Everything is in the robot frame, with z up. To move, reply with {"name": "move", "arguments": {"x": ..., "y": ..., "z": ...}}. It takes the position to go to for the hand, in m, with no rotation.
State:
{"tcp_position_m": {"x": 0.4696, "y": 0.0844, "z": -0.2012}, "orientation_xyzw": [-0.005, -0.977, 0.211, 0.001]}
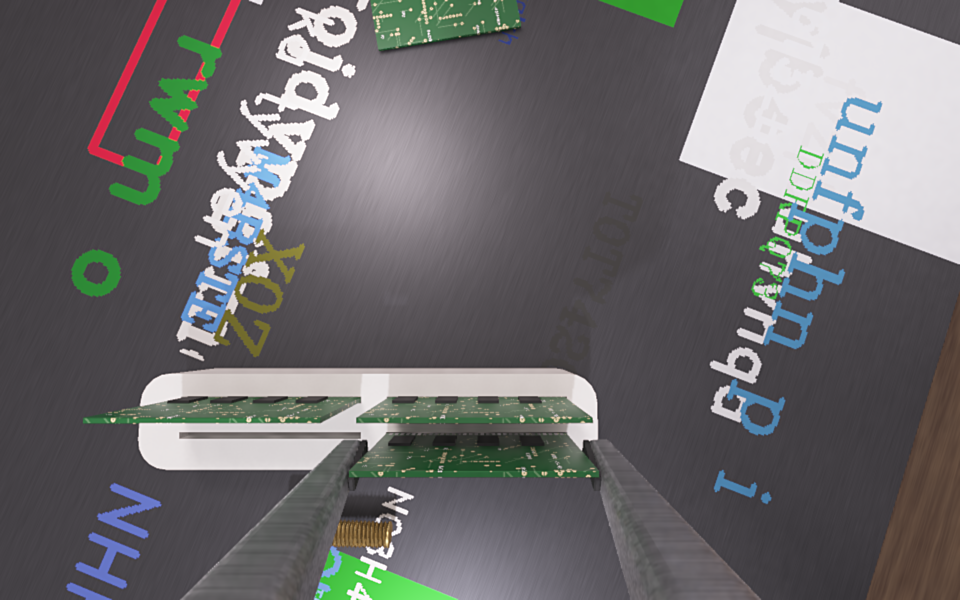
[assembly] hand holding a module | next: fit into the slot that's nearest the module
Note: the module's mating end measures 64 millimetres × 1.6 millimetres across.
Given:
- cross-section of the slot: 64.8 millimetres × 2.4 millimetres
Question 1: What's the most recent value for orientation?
[-0.005, -0.977, 0.211, 0.001]
